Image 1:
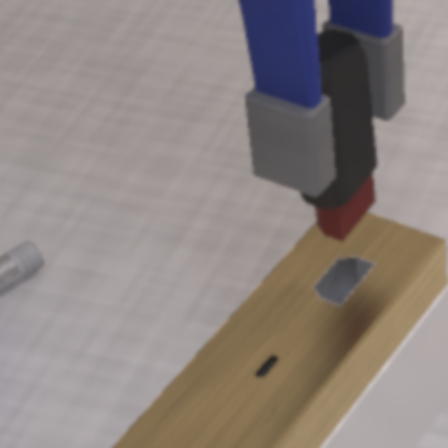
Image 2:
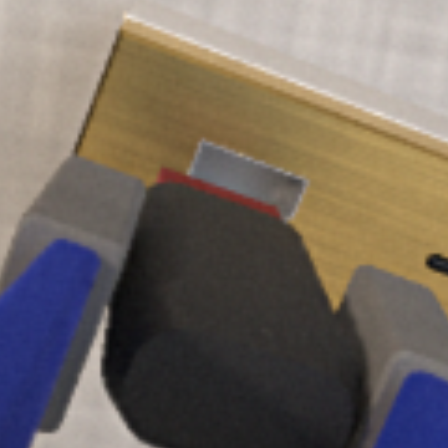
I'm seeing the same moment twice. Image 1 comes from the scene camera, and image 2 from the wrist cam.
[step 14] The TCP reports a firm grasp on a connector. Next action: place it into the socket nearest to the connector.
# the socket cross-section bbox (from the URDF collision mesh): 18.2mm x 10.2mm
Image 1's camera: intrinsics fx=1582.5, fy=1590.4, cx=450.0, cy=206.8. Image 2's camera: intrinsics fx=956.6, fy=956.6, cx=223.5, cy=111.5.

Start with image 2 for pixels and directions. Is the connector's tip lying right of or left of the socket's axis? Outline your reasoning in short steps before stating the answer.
Tip at (207, 216), socket at (243, 190)
Gap along the axis ≈ 17.6 mm
Pushed straight in, it lands at (206, 185)
Its miss has a component of 36.4 px left
Scale that way ≈ 6.12 px/mm
Offset = 36.4 / 6.12 = 5.9 mm
So: Left
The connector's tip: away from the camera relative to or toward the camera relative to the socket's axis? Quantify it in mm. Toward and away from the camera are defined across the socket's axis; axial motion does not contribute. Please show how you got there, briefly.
Image 2: tip at (207, 216), socket at (243, 190)
Image 1: tip at (344, 216), socket at (341, 278)
Let g be the gap along the axis, d the offset away from image 2's camera, and s the offset to the right in image 2
s ≈ -6.0 mm
In image 2 it looks 2.9 mm out along the axis: 0.27 g + 0.96 d + 0.07 s = 2.9
In image 1 it looks 16.7 mm out along the axis: 0.73 g + 0.09 d - 0.68 s = 16.7
Solving: g = 17.5 mm, d = -1.5 mm
So: 1.5 mm toward
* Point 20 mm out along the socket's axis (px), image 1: (336, 224)
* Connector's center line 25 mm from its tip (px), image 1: (335, 146)
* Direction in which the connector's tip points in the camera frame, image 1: [0.05, 0.73, 0.68]
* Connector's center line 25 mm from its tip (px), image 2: (217, 281)
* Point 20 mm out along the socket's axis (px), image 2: (250, 227)
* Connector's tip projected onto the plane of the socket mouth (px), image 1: (348, 263)
